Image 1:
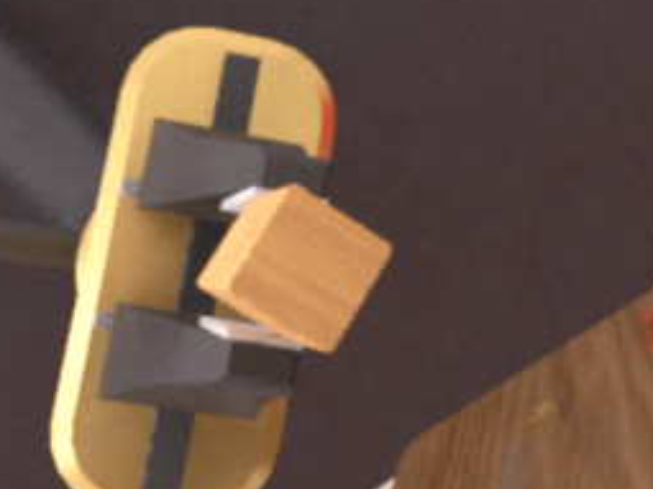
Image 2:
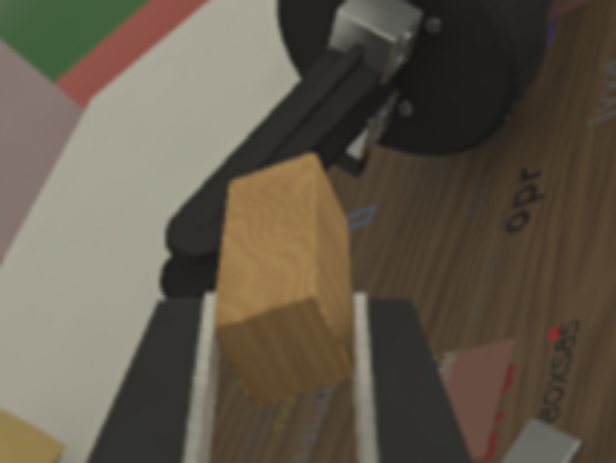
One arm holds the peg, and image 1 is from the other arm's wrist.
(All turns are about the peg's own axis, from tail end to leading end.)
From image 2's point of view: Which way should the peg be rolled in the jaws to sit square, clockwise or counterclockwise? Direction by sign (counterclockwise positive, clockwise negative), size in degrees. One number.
-22
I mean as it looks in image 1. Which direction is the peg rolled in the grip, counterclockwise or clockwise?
Clockwise
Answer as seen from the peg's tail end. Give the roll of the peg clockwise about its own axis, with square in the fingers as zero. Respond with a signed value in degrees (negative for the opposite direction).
-22
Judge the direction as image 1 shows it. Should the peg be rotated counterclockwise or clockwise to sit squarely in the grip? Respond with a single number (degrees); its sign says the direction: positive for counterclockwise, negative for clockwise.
22
